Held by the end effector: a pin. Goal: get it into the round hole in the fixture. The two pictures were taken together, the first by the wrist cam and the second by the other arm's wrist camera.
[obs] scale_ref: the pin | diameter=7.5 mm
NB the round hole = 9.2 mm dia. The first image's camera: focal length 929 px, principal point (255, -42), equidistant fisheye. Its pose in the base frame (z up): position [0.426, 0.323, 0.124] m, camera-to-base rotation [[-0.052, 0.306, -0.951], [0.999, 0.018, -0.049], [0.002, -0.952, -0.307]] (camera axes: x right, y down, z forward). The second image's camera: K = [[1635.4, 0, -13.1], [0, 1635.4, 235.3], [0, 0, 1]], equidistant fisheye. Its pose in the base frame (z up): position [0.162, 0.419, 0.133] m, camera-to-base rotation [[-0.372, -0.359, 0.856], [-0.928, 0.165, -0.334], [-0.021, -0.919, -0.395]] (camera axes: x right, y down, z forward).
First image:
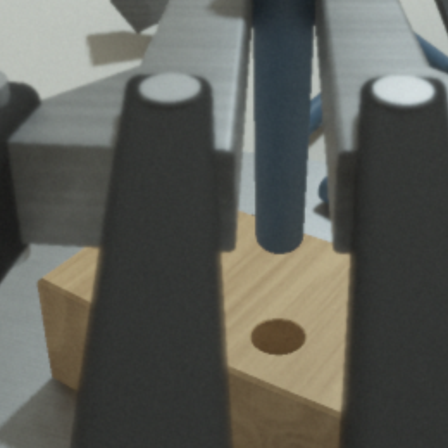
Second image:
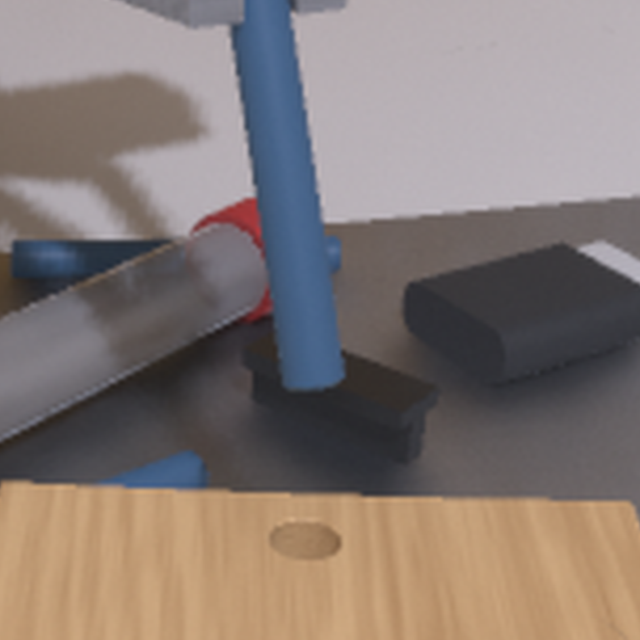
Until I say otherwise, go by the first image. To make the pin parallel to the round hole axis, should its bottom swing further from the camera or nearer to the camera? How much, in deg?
nearer, 21°
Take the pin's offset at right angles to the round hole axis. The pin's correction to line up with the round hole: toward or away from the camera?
Away
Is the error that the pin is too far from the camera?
No
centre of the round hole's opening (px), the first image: (278, 336)
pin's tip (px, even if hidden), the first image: (279, 236)
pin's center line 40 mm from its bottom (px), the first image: (283, 54)
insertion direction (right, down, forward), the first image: [0.00, 0.95, 0.31]
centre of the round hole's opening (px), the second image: (305, 538)
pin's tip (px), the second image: (314, 384)
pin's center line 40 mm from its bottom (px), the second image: (265, 53)
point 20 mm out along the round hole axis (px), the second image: (317, 400)
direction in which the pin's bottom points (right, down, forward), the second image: [0.16, 0.98, 0.07]
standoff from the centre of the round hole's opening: 21.6 mm
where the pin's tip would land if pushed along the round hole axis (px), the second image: (301, 535)
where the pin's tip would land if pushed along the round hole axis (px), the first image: (277, 339)
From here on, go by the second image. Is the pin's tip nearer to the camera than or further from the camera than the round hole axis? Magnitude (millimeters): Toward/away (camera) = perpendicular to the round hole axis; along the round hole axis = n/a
further, 0.8 mm
